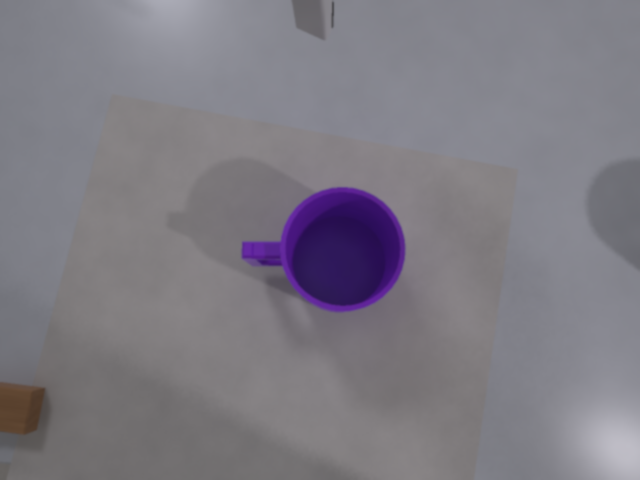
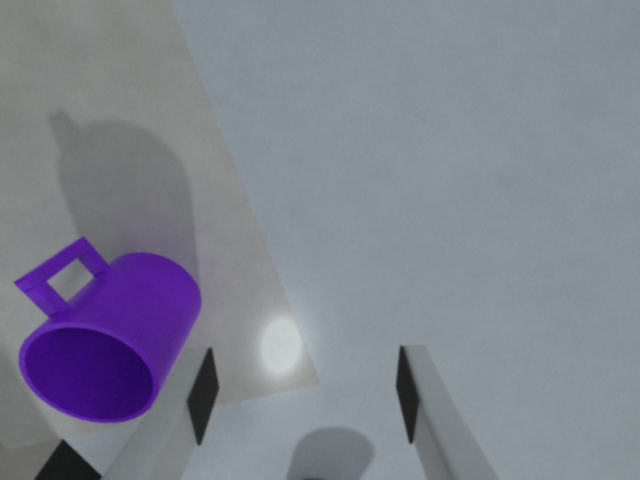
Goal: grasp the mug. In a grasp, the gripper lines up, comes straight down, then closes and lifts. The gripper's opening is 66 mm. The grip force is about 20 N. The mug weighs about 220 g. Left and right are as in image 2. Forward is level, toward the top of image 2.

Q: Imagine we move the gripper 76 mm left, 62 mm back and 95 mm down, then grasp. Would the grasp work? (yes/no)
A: yes

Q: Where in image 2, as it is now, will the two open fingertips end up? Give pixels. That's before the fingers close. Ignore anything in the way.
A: (153, 331) and (250, 330)
